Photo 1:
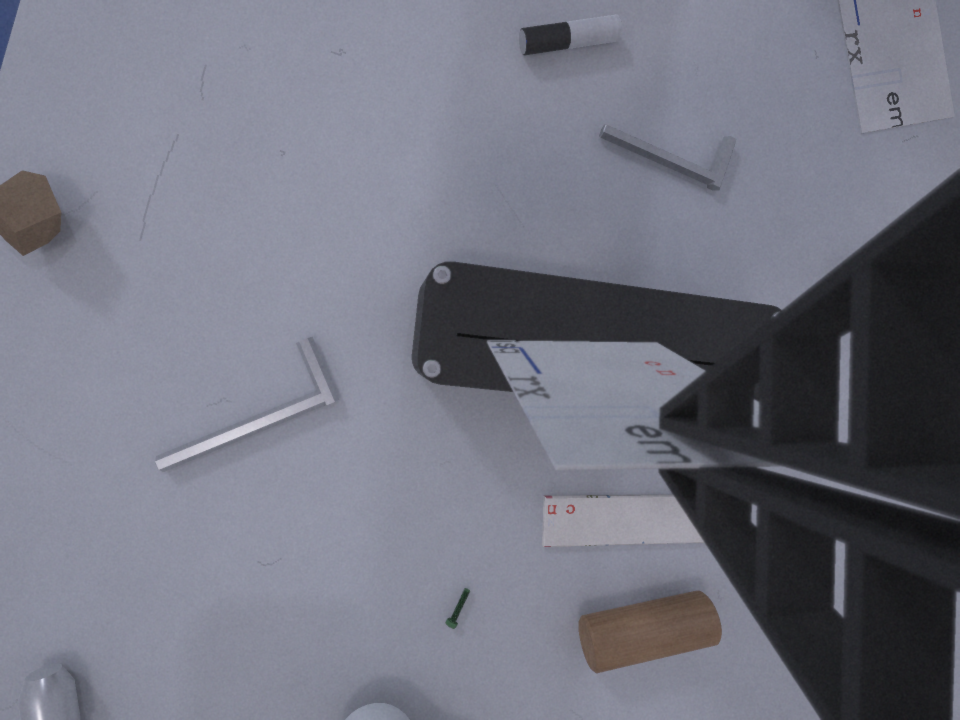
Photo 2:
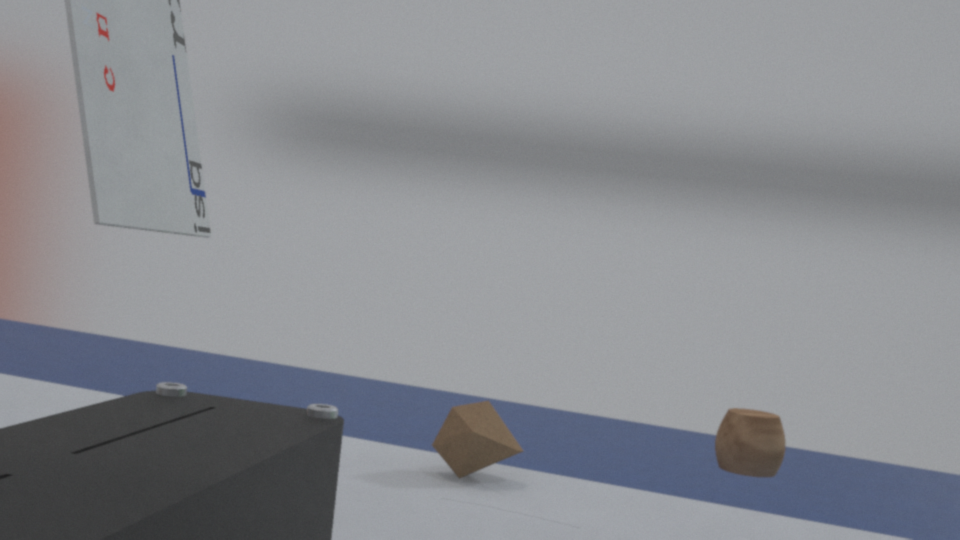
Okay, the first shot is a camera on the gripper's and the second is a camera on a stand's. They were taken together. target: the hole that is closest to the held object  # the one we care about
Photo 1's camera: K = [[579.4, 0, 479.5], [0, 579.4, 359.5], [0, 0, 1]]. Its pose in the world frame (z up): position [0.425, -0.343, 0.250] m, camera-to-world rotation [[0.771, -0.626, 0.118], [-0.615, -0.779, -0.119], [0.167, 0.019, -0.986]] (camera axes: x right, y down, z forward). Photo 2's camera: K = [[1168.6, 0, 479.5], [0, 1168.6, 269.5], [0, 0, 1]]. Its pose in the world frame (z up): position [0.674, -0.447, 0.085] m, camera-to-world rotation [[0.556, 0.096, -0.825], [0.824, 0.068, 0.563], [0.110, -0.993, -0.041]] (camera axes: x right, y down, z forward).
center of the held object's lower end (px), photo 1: (573, 342)
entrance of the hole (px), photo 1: (529, 342)
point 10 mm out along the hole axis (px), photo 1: (536, 342)
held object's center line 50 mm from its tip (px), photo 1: (633, 395)
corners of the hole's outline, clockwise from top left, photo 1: (459, 333), (596, 349), (596, 352), (459, 336)
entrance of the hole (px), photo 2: (152, 427)
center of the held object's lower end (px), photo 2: (160, 231)
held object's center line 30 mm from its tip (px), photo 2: (137, 63)
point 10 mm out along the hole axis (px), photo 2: (157, 372)
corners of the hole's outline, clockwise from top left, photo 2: (72, 451), (209, 407), (214, 408), (80, 453)
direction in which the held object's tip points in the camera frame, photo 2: [0.14, 0.99, -0.02]
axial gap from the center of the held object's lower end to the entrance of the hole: 0.0356 m
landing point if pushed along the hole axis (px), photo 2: (140, 431)
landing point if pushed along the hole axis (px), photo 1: (542, 343)
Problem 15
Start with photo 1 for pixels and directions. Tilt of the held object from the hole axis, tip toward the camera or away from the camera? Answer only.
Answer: away
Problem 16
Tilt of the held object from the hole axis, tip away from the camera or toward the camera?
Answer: away
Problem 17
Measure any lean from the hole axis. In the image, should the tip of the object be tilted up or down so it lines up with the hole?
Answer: down
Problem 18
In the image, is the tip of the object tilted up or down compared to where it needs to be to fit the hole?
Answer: up
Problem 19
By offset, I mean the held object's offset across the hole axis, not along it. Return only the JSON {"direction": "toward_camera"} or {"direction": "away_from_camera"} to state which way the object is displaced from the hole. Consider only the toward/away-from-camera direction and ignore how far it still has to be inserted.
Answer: {"direction": "away_from_camera"}
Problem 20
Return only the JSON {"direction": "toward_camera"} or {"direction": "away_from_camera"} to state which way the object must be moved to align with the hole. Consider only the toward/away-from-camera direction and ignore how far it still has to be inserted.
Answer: {"direction": "toward_camera"}
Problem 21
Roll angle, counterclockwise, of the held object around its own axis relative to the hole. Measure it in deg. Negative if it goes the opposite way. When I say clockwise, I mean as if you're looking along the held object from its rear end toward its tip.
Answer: 6
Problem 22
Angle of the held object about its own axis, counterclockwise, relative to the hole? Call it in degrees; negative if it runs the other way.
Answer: 6
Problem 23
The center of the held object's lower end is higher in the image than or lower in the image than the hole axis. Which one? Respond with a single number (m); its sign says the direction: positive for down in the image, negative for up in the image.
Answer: 0.0005
